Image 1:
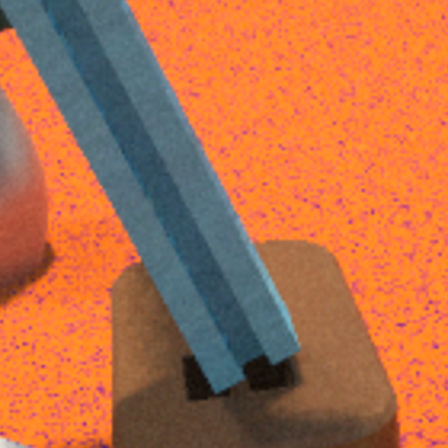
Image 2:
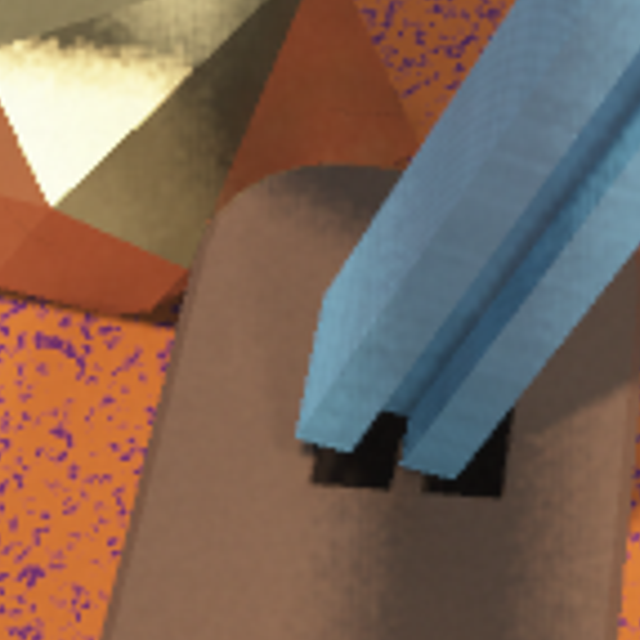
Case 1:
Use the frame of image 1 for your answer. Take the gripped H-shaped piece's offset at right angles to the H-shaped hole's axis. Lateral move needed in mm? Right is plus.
-2 mm

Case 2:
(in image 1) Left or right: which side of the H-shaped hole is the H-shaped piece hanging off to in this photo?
right

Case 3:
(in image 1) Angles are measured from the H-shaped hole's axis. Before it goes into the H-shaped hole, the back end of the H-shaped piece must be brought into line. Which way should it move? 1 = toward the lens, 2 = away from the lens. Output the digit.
2

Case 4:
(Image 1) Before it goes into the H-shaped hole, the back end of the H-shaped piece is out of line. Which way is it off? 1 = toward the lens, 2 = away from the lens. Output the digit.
1

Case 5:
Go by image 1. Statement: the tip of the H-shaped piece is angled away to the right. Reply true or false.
true
